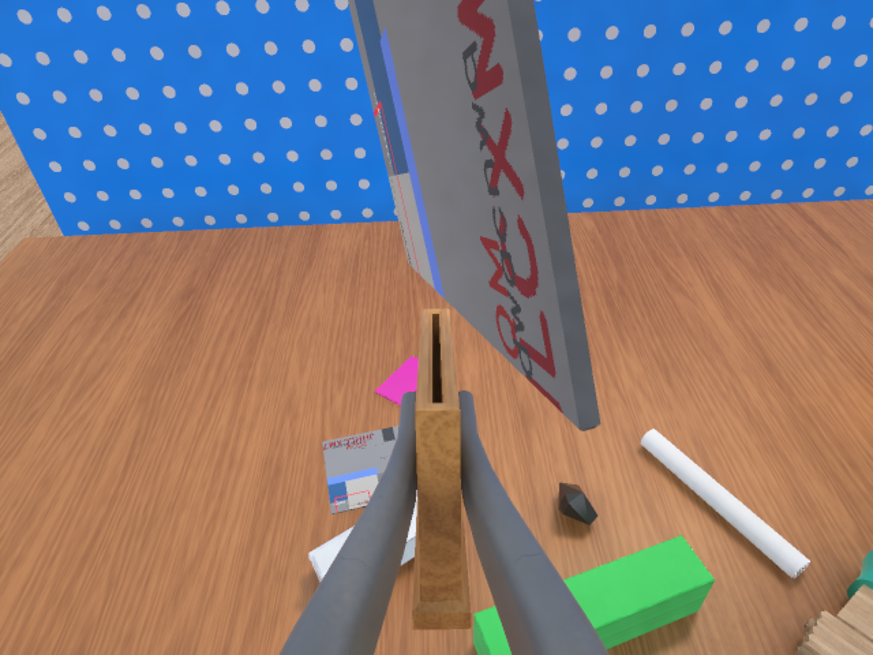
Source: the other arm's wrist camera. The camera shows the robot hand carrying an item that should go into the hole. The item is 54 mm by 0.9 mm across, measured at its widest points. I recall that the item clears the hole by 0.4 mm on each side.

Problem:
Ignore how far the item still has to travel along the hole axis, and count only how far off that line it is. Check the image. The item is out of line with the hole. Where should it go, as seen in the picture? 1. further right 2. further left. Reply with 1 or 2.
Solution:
2
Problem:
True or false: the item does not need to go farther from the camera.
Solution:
False
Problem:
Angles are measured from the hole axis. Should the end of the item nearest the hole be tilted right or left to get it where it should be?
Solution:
left
